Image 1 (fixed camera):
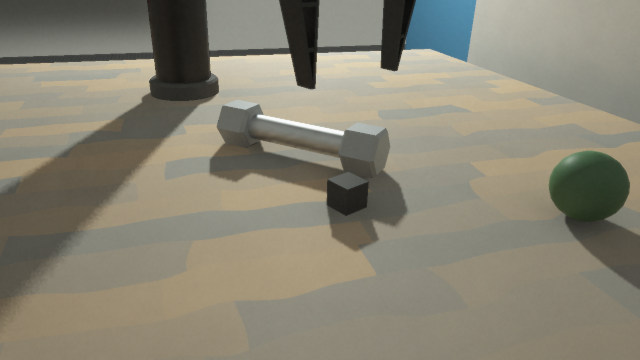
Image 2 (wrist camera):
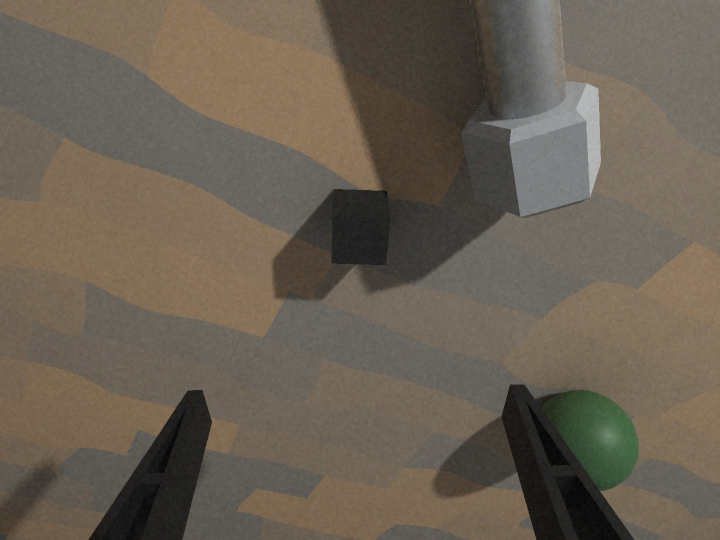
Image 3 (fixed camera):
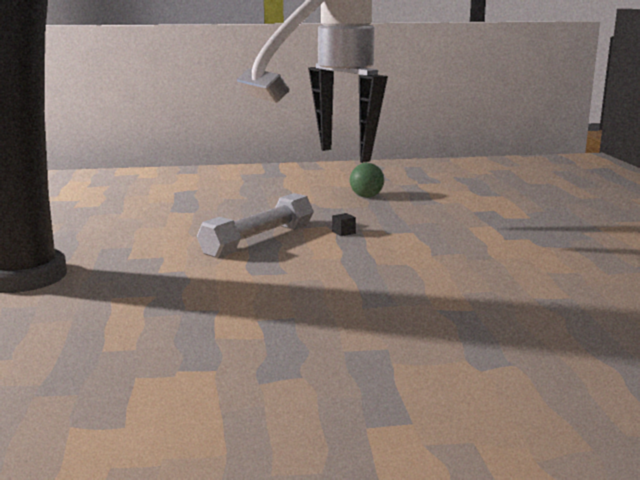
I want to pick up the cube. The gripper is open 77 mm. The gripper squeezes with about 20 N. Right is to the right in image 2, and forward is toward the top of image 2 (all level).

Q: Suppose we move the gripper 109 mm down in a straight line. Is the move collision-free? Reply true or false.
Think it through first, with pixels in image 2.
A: Path of the gripper's tip: [356, 403] to [353, 200]
Height above the table: 99 mm to -10 mm
After 99 mm, a finger hits the table at [452, 197].
Answer: false
